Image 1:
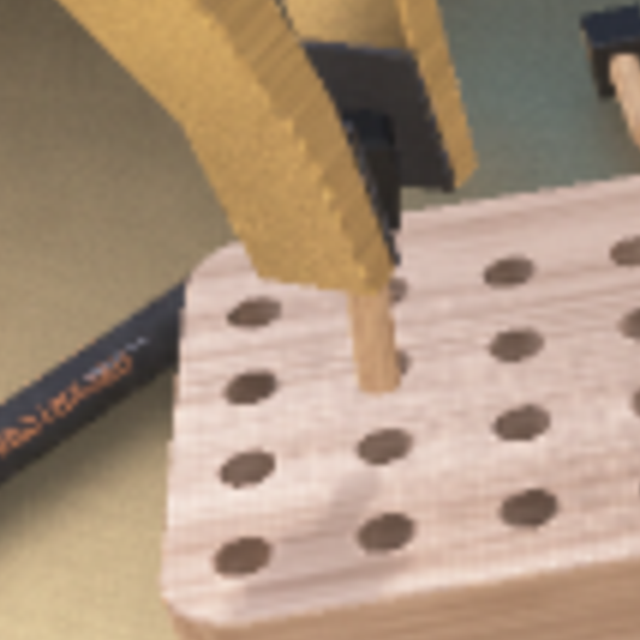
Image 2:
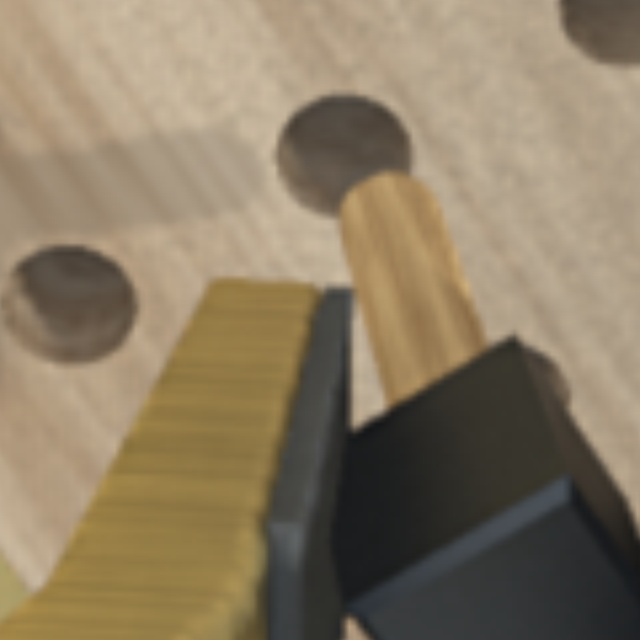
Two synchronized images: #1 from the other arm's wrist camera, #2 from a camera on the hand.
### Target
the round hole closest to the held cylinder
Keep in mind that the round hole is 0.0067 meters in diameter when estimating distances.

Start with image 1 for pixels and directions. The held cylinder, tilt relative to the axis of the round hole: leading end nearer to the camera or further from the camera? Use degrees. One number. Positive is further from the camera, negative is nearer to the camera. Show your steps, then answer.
Leading end at [379, 383]
10 mm back along its center line: [369, 303]
If it were straight, that would be at [359, 309]
The difference has a component of 4.3 px further from the camera
At about 5.06 px/mm, that's 4.3 / 5.06 = 0.8 mm
Its back end leans asin(0.8 / 10) = 5° that way, so its leading end points nearer to the camera
Answer: -5

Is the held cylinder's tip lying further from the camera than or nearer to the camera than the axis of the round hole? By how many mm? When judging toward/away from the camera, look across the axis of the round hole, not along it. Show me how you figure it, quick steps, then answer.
Image 1: leading end at [379, 383], round hole at [385, 446]
Image 2: leading end at [389, 220], round hole at [344, 156]
Let g be the gap along the axis, d the offset away from image 1's camera, and s the offset to the right in image 1
s ≈ 1.2 mm
In image 1 it looks 6.8 mm out along the axis: 0.81 g + 0.58 d = 6.8
In image 2 it looks 2.9 mm out along the axis: 0.42 g - 0.58 d + 0.7 s = 2.9
Solving: g = 7.2 mm, d = 1.7 mm
Answer: 1.7 mm further

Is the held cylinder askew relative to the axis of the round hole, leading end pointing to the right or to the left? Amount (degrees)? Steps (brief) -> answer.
Leading end at [379, 383]
10 mm back along its center line: [369, 303]
If it were straight, that would be at [359, 309]
The difference has a component of 11.2 px to the right
At about 9.31 px/mm, that's 11.2 / 9.31 = 1.2 mm
Its back end leans asin(1.2 / 10) = 7° that way, so its leading end points to the left
Answer: 7° left

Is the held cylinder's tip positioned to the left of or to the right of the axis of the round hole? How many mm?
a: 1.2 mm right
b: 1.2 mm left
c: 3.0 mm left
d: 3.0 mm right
a

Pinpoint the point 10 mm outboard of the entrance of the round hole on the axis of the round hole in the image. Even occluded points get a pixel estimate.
[365, 373]

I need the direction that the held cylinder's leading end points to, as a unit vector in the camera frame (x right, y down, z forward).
[-0.01, 0.82, 0.58]

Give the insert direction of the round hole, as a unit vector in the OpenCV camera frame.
[0.08, 0.74, 0.67]

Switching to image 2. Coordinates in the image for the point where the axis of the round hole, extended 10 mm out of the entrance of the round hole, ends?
[343, 252]

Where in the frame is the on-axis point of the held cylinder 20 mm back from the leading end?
[468, 468]

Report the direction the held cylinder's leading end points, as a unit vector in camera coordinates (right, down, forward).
[-0.18, -0.36, 0.91]

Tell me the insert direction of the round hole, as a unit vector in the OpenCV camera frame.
[-0.04, -0.33, 0.94]

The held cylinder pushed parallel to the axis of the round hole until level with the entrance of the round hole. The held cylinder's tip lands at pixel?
[387, 153]

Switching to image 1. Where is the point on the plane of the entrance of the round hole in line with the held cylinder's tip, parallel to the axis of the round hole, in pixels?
[393, 434]

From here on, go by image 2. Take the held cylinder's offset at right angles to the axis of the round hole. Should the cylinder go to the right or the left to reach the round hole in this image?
The left

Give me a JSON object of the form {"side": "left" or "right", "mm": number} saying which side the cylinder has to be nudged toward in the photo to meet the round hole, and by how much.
{"side": "left", "mm": 2.1}
